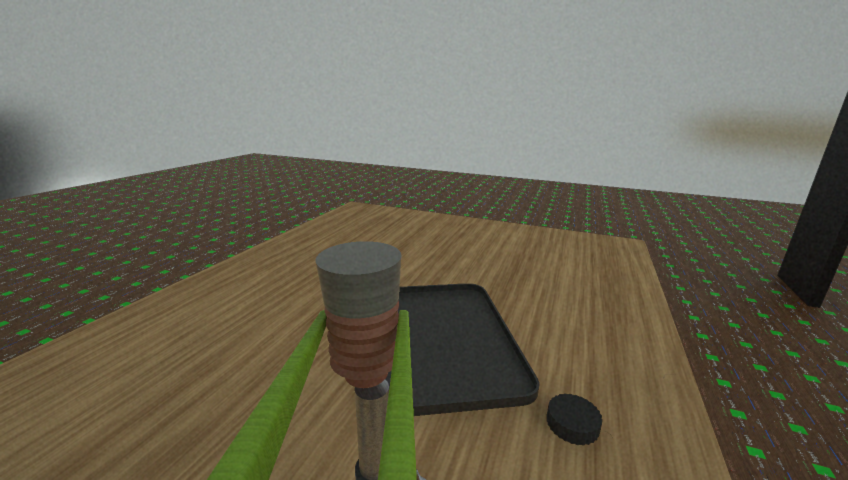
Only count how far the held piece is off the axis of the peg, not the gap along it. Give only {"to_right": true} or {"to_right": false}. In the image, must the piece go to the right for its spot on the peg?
{"to_right": true}
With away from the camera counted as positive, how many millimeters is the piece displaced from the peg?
2.1 mm
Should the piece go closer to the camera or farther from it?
Closer
